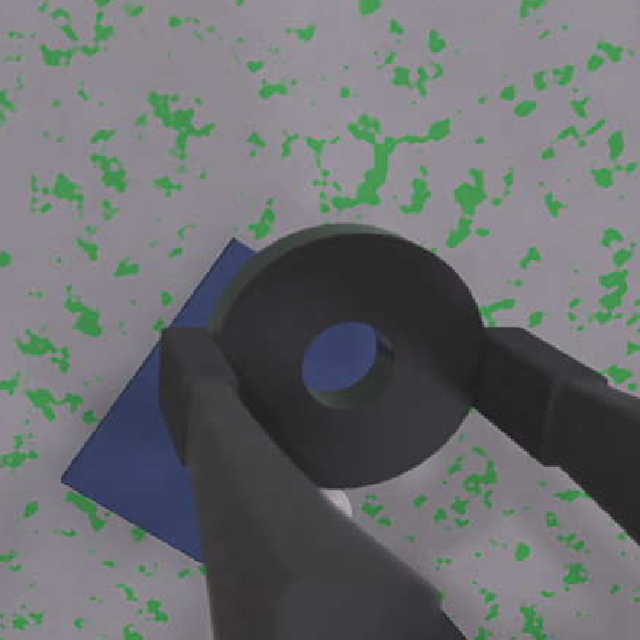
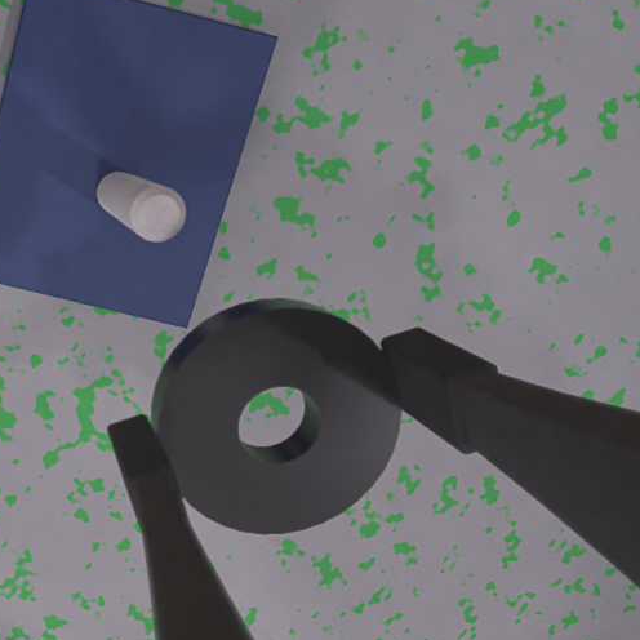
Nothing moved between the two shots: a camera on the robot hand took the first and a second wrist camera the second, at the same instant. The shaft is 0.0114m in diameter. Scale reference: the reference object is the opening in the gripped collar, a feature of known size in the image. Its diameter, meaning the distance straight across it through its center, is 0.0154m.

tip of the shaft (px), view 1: [326, 517]
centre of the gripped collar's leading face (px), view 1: [332, 349]
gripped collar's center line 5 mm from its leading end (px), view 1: [341, 359]
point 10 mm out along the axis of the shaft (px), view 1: [342, 544]
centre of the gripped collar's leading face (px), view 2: [265, 410]
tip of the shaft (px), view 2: [159, 214]
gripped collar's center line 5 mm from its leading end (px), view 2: [273, 419]
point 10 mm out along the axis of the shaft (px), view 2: [169, 220]
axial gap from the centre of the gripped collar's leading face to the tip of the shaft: 14.5 mm
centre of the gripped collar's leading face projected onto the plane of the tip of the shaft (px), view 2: [244, 387]
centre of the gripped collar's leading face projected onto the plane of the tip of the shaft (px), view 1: [308, 324]
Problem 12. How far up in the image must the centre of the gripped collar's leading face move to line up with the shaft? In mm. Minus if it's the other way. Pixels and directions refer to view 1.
-41.4
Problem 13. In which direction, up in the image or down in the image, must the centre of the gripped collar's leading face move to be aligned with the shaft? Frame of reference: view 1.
down
